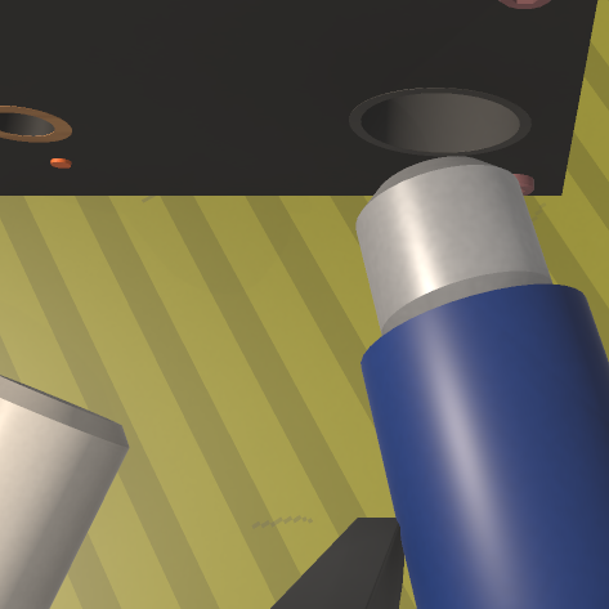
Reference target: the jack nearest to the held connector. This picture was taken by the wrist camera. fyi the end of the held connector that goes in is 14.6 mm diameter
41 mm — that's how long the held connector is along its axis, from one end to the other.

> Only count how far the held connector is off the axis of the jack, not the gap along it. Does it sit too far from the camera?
No.
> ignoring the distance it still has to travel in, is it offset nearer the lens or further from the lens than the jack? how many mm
nearer the lens, 6.5 mm
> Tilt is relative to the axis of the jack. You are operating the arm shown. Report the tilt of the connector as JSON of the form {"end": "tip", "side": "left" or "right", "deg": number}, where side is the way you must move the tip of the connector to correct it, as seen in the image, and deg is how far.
{"end": "tip", "side": "right", "deg": 16}
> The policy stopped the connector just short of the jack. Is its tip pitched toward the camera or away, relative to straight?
Its tip is pitched away from the camera.
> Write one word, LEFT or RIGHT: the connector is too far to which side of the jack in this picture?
LEFT
